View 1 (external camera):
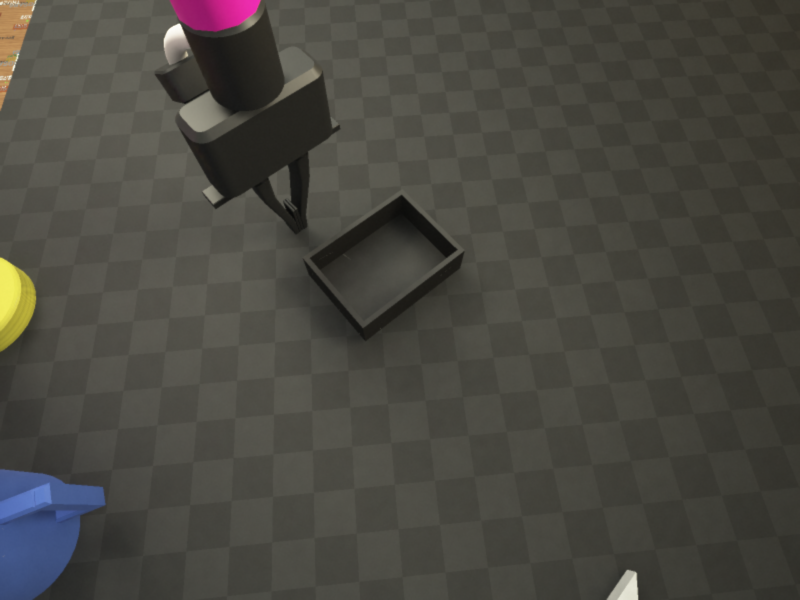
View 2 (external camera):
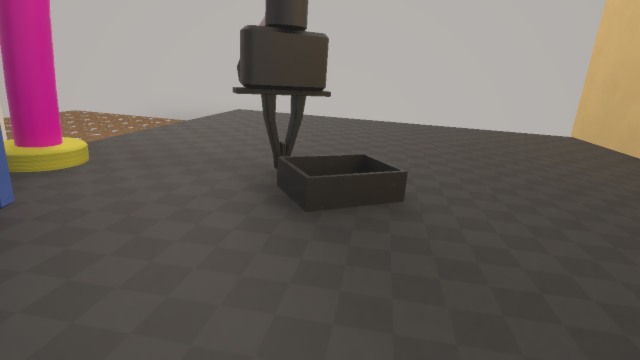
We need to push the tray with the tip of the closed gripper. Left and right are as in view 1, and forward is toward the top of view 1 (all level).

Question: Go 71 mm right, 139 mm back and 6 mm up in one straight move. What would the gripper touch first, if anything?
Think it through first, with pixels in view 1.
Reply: Path of the gripper's tip: (297, 225) to (374, 378)
Height above the table: 6 mm to 12 mm
After 37 mm, a finger hits the tray at (304, 256).
Answer: The tray
